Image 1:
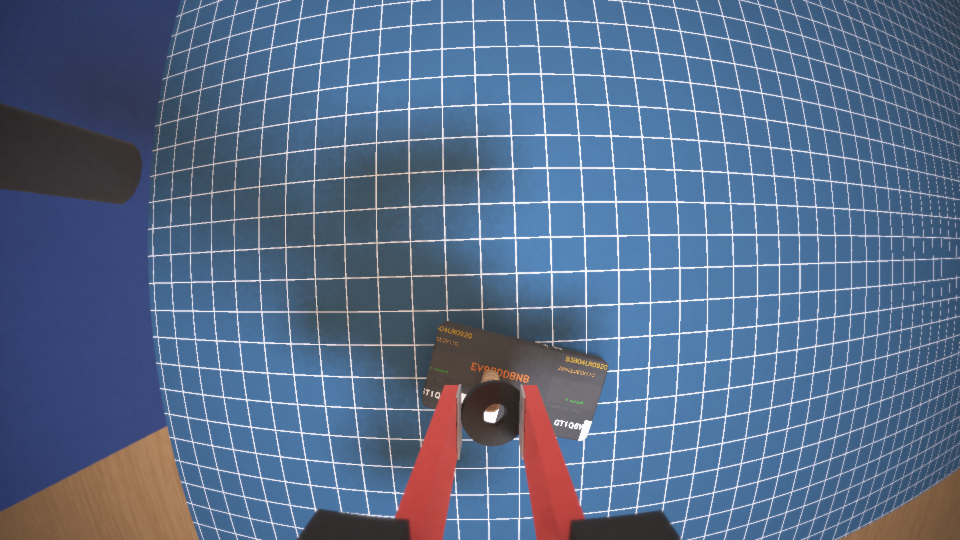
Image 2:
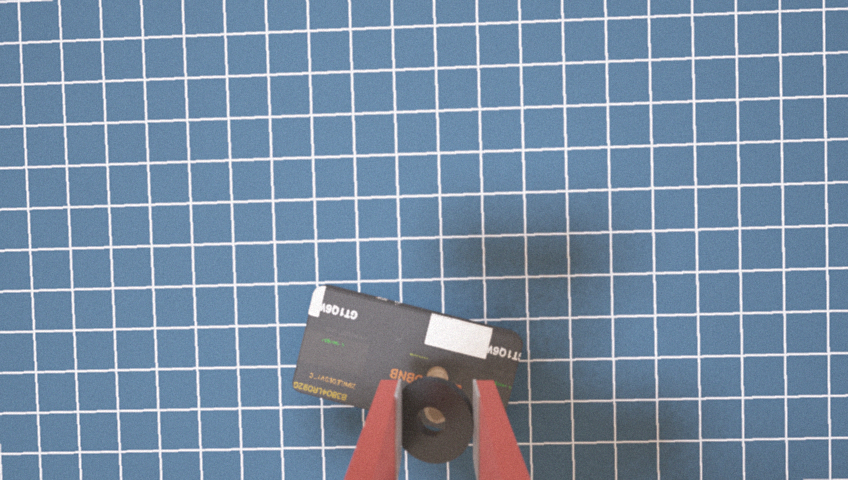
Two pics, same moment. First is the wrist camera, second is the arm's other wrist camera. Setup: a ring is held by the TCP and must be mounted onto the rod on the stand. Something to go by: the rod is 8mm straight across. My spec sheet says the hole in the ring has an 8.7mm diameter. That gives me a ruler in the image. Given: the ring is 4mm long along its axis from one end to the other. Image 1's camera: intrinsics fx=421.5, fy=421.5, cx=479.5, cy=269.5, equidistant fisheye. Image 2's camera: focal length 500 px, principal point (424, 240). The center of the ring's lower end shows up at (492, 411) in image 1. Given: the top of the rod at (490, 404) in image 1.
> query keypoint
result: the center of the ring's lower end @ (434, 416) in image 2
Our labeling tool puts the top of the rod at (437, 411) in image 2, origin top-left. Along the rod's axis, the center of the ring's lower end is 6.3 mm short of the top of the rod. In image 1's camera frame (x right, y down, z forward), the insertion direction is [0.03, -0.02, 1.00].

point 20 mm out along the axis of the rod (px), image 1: (490, 423)

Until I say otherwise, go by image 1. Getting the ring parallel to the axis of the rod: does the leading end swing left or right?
right

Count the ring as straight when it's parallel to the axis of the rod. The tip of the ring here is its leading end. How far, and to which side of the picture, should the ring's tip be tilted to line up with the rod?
14° to the right
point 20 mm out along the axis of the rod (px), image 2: (437, 438)
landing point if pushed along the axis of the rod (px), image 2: (434, 409)
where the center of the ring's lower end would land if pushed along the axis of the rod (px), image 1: (492, 406)
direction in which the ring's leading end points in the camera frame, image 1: [-0.22, 0.01, 0.97]

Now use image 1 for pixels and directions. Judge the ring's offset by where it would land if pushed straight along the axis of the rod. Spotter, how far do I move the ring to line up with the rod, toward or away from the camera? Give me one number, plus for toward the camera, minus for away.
+1 mm
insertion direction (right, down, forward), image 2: [0.03, -0.02, 1.00]

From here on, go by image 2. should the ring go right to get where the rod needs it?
yes

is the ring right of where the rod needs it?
no
